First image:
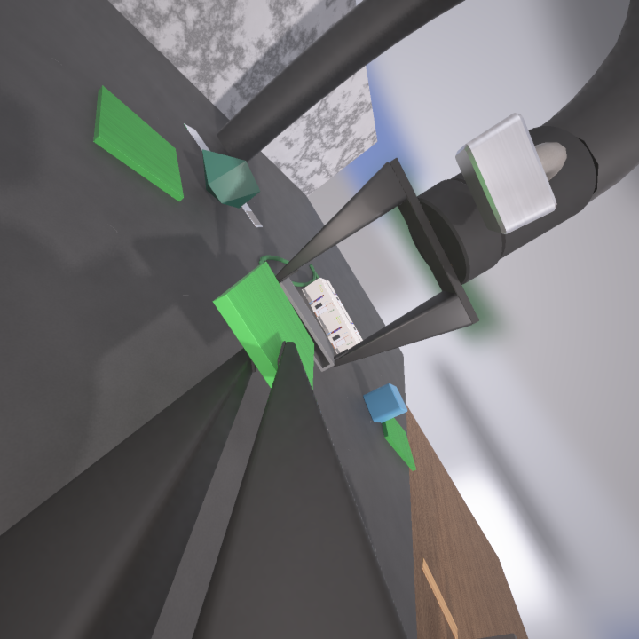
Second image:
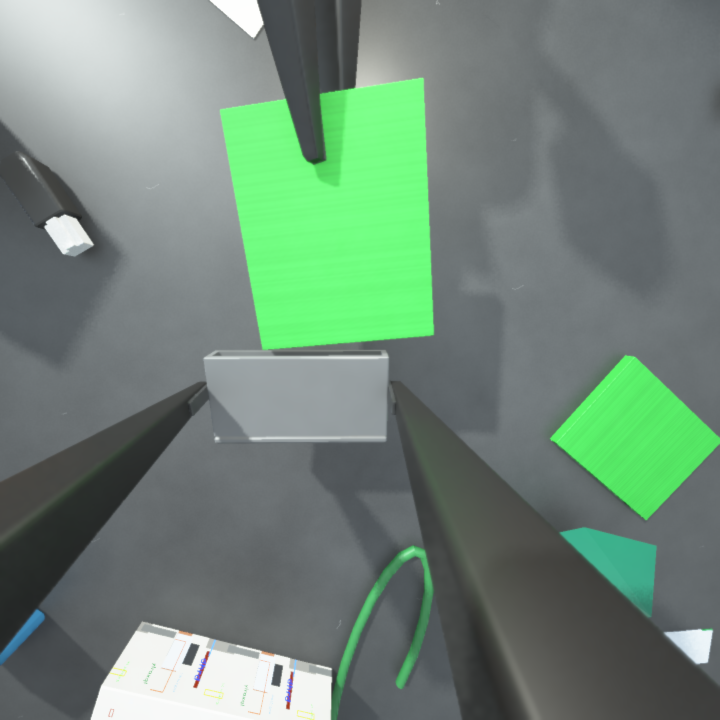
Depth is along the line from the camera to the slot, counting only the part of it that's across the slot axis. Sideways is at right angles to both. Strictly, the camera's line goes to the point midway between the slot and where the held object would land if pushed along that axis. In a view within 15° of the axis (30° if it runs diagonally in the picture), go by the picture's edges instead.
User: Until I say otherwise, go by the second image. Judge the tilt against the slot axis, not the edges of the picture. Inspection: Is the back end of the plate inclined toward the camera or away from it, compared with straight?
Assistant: The back end is inclined 2.1° away from the camera.
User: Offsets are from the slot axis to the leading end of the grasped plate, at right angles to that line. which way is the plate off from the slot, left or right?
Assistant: right
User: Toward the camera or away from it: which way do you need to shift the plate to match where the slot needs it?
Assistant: Away
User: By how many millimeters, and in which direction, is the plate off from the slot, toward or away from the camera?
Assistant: 3.2 mm toward the camera
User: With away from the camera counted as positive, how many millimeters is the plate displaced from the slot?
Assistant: -3.2 mm
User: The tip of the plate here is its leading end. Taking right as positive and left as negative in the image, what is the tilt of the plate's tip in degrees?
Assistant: 5.5°
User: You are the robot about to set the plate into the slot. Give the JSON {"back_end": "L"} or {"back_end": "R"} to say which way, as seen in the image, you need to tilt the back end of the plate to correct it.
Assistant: {"back_end": "R"}
